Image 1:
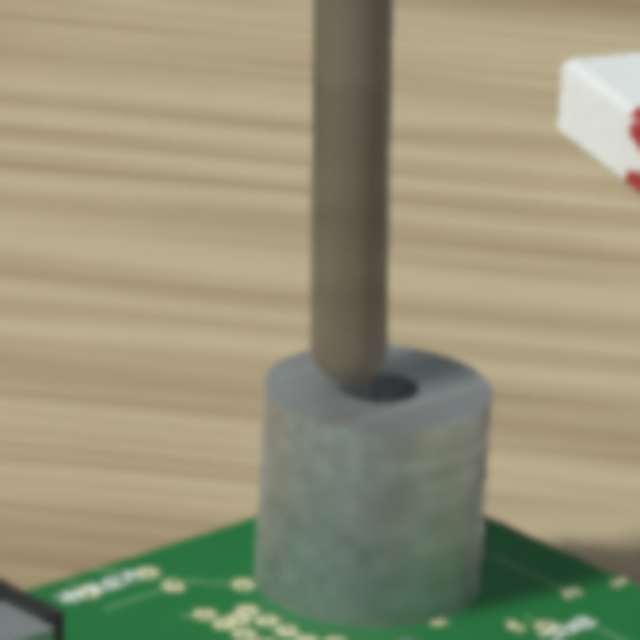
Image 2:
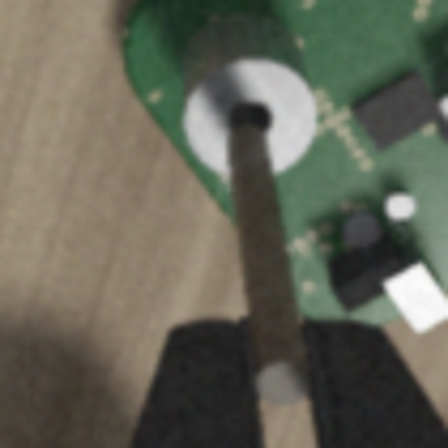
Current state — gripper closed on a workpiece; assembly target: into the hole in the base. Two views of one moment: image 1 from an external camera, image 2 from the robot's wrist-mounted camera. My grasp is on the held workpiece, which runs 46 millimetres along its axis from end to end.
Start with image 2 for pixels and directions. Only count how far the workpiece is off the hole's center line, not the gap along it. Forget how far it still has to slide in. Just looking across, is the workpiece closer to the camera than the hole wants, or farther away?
farther away
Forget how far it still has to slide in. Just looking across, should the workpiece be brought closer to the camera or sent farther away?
closer
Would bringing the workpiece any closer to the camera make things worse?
No
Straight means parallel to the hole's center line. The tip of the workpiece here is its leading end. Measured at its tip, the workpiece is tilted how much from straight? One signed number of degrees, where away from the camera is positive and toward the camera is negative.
-3°
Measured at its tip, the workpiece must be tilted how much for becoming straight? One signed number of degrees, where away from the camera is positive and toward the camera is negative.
+3°
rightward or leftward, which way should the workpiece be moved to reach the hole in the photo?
rightward
